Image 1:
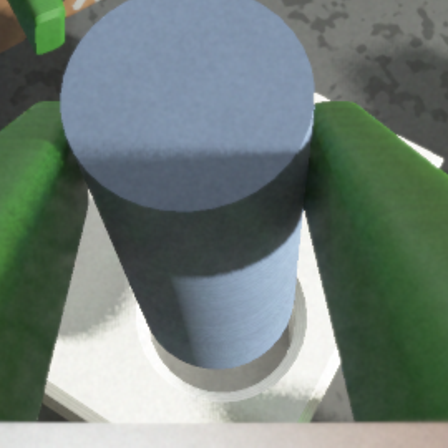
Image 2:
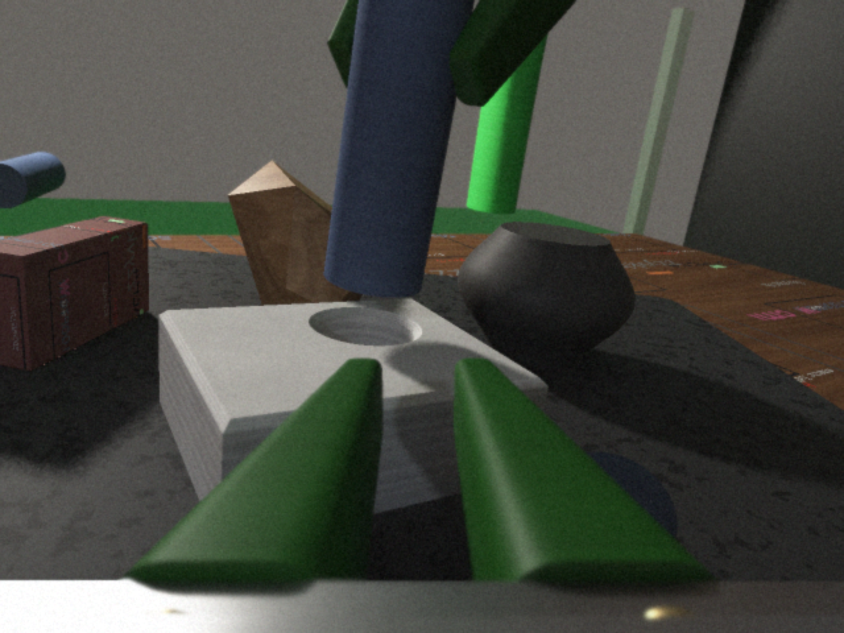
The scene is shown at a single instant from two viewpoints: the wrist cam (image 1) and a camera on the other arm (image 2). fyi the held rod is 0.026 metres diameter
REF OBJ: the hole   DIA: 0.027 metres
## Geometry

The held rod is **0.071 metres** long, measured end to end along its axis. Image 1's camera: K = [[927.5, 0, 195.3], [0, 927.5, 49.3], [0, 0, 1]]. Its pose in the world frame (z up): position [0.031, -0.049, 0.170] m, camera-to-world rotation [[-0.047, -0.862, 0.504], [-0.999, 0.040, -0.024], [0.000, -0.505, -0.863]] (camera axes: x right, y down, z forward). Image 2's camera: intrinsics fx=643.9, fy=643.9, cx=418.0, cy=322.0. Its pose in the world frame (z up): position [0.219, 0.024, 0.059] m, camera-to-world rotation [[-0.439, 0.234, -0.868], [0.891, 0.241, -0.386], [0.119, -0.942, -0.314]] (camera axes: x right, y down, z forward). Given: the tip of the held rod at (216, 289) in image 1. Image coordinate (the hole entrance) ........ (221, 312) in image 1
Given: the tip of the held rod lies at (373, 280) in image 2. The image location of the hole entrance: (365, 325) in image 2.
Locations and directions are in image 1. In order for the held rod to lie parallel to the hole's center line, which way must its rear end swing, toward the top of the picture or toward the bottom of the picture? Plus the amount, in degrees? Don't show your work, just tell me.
0°
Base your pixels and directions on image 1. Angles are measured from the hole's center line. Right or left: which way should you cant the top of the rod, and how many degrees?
Right, 4 degrees
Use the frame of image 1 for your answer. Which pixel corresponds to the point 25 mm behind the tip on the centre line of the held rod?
(209, 240)
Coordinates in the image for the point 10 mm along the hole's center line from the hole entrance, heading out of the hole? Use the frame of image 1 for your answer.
(222, 296)
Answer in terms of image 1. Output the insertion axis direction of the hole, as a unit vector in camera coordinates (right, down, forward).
[0.00, 0.50, 0.86]
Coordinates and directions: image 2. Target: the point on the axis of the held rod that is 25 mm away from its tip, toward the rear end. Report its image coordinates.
(387, 185)
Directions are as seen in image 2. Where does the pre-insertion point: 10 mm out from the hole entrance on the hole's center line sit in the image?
(369, 289)
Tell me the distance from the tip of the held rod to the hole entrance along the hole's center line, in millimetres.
13.0
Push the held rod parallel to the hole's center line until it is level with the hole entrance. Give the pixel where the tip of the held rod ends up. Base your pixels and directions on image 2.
(368, 326)
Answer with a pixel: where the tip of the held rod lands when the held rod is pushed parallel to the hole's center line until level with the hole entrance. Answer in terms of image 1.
(215, 309)
